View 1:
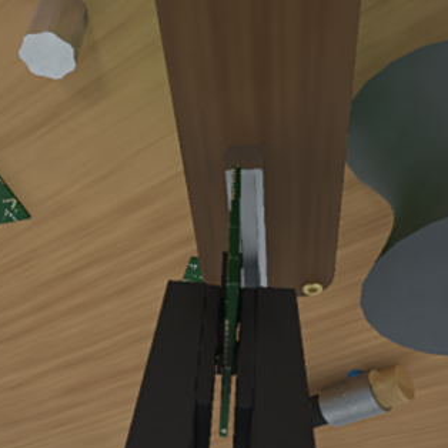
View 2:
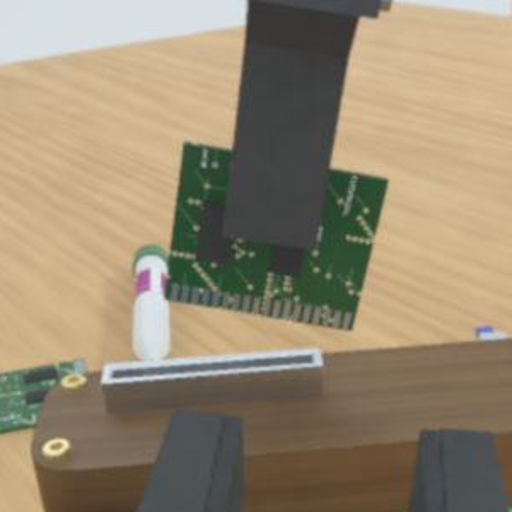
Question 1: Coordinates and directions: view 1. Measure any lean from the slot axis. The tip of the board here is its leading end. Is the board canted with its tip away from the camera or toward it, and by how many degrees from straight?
Tip away from the camera, 13°

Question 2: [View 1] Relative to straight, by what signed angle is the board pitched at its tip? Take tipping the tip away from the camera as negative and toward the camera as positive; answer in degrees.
-13°

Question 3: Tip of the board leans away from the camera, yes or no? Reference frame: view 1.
Yes

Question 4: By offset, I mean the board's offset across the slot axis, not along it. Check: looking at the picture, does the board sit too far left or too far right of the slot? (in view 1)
Too far left

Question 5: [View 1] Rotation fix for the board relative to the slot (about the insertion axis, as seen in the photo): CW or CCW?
CCW

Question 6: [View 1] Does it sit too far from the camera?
No.

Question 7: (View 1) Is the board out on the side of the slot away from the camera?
No

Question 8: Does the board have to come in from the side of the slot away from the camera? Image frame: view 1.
No
